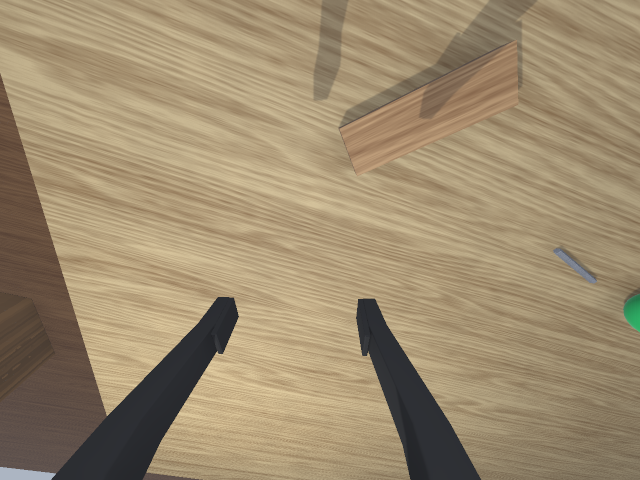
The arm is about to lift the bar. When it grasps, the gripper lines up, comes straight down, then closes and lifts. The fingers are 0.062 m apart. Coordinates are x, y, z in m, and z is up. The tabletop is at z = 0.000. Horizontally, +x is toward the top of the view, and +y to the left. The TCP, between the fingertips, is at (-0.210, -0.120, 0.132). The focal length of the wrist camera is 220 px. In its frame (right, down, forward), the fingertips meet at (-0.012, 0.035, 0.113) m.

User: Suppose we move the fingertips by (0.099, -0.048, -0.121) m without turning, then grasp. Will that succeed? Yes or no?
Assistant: No
